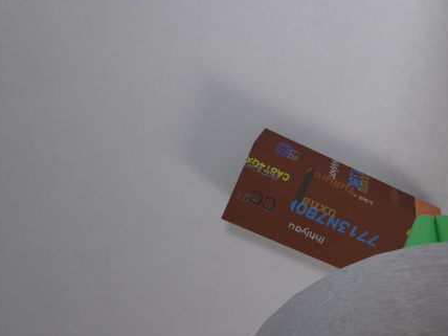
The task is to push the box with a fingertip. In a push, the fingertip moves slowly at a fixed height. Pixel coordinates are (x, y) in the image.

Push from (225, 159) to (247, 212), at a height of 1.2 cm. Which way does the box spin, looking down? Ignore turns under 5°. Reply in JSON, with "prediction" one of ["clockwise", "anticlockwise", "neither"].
{"prediction": "anticlockwise"}
